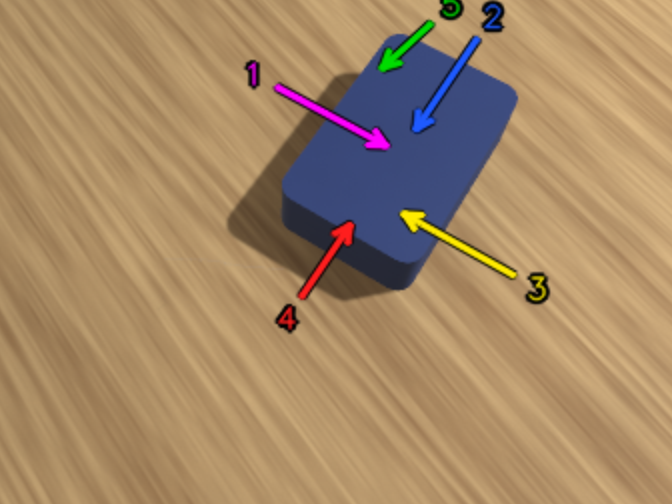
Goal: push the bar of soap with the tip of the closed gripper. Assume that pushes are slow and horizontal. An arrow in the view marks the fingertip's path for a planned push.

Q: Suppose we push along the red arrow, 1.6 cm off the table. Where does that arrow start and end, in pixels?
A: From (302, 296) to (350, 225)

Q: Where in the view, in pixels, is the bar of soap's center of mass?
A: (398, 157)

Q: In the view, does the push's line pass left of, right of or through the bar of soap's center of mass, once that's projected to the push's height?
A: Through it

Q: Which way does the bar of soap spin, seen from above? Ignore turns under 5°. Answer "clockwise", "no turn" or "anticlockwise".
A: no turn
